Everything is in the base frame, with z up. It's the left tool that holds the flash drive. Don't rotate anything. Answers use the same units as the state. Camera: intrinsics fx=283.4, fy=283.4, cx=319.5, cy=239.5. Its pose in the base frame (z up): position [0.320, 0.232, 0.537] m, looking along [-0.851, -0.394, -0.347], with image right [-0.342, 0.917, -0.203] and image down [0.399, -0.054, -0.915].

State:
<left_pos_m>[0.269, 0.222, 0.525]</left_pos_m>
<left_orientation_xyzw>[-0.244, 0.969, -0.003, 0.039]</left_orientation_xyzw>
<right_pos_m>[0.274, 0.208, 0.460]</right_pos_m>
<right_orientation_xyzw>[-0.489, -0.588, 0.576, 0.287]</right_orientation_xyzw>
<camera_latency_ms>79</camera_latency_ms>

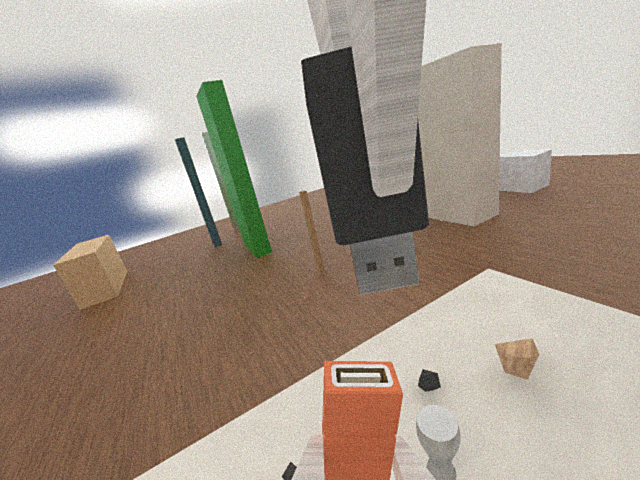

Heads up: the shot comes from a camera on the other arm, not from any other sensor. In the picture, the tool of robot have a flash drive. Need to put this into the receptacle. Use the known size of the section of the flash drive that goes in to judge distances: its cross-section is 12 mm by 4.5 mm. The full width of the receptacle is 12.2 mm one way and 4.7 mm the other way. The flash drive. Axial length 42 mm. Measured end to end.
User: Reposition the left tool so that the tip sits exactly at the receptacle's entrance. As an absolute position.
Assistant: [0.271, 0.213, 0.501]
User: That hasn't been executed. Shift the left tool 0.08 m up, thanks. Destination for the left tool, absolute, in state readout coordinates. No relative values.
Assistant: [0.269, 0.222, 0.605]
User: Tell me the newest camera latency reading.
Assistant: 79 ms
